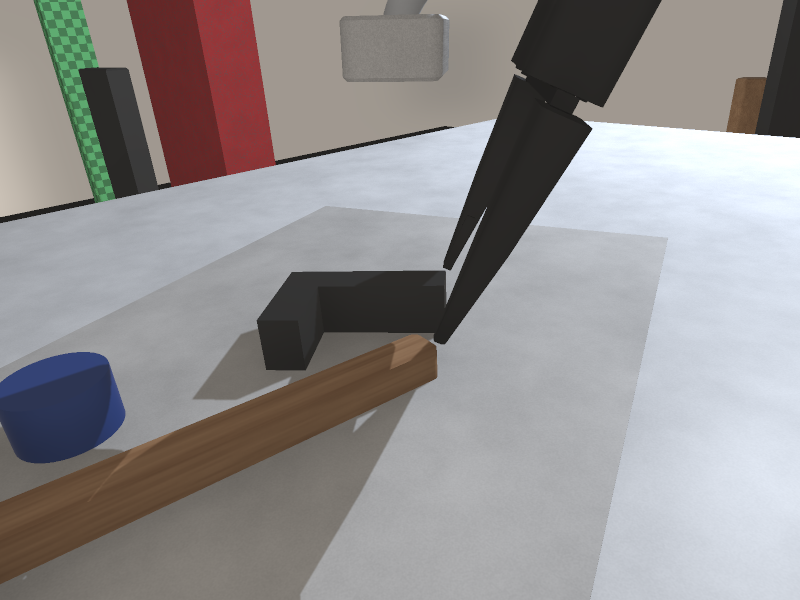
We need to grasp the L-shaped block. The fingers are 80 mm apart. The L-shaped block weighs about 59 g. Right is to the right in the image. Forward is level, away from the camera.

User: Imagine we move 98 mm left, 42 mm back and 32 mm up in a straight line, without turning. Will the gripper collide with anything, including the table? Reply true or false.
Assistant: false
